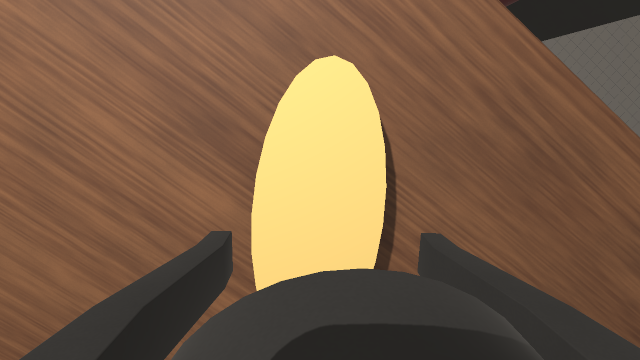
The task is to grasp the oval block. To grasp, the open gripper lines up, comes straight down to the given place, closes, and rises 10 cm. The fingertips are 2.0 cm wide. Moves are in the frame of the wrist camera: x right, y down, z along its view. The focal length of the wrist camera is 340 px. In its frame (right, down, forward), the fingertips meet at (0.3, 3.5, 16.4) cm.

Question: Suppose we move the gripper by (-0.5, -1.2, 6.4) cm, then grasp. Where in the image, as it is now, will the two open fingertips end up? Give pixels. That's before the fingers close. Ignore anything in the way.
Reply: (249, 213) and (383, 215)

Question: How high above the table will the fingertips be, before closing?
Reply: 1.1 cm

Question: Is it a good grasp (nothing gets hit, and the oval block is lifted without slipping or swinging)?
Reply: Yes
